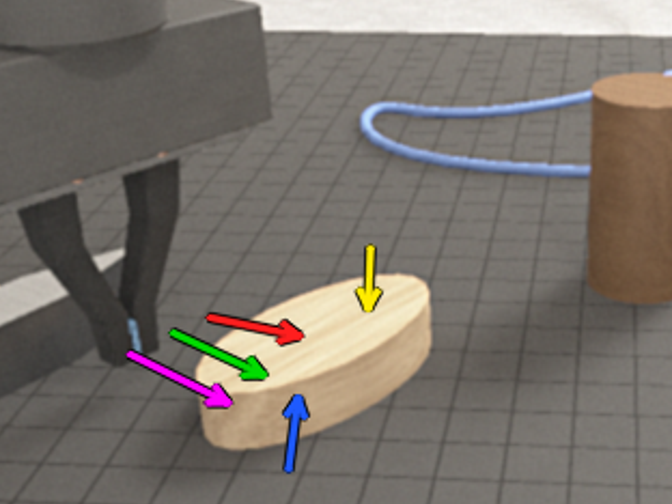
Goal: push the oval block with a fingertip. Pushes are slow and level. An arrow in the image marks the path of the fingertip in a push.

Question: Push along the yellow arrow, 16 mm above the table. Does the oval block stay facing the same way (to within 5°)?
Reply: No.
